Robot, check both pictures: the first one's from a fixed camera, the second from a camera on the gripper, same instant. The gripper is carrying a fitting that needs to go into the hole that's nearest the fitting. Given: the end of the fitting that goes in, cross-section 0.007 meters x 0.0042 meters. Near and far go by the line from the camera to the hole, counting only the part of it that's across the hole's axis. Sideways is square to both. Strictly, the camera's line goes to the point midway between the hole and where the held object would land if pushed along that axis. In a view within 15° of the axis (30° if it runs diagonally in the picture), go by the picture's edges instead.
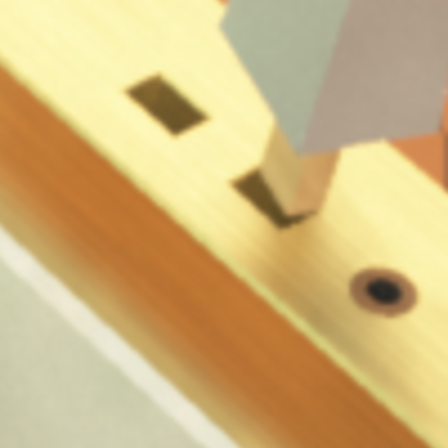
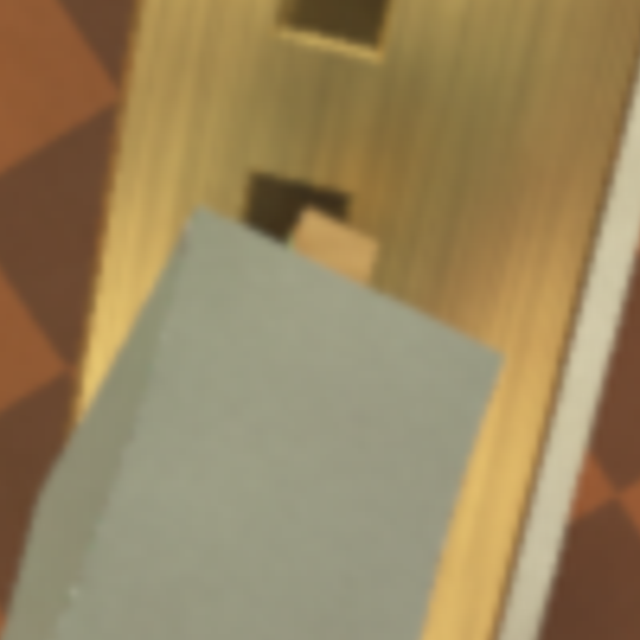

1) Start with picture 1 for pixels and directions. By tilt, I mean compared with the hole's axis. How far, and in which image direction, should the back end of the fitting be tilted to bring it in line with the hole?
5° to the left
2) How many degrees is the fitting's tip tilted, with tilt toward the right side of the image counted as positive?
-5°
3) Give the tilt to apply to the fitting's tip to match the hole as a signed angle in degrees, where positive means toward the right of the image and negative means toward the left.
+5°
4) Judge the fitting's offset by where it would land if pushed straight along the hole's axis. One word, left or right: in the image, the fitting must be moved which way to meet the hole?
left
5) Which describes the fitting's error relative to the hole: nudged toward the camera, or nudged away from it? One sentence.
It's nudged away from the camera.
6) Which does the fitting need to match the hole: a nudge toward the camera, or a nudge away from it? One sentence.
It needs a nudge toward the camera.
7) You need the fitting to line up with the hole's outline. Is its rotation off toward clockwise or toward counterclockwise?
It's off toward clockwise.
